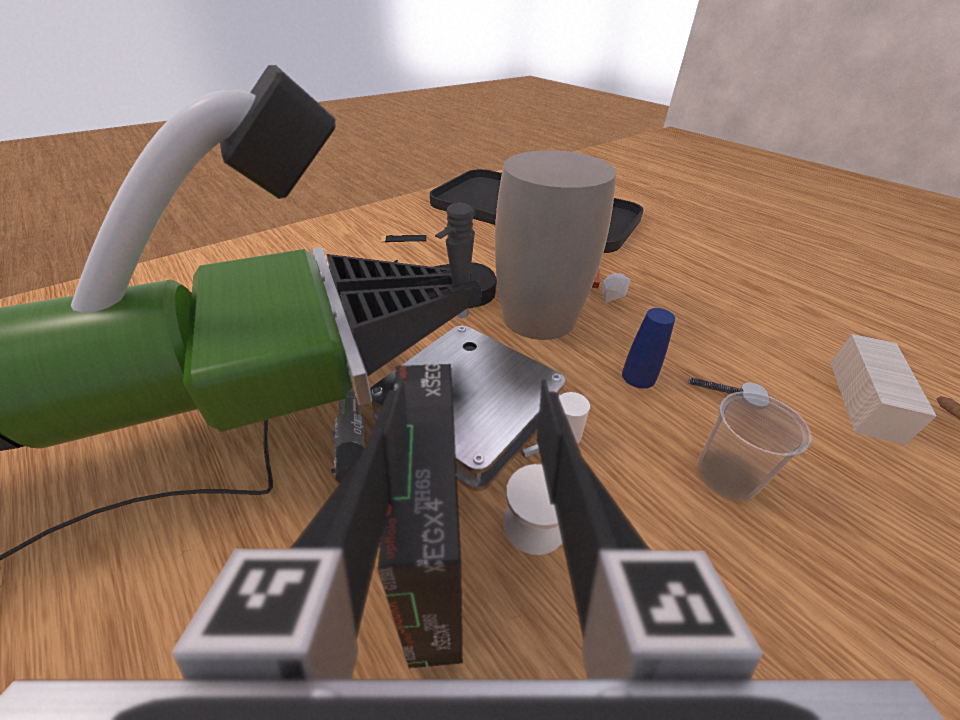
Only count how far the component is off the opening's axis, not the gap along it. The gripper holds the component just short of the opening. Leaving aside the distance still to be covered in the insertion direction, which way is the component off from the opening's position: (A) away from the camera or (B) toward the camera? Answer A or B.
A

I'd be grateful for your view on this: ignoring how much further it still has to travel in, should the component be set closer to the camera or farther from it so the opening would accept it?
closer

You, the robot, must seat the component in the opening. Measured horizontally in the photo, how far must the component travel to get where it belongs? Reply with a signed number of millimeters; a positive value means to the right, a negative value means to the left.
+4.7 mm

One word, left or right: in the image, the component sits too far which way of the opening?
left

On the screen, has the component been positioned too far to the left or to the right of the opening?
It has been positioned too far to the left.

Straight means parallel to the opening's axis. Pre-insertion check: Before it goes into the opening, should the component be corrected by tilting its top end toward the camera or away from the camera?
Its top end should be tilted 5° away from the camera.

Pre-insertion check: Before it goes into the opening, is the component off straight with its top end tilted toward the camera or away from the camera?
Its top end is tilted 5° toward the camera.

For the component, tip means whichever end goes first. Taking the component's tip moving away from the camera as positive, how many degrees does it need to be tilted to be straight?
-5°
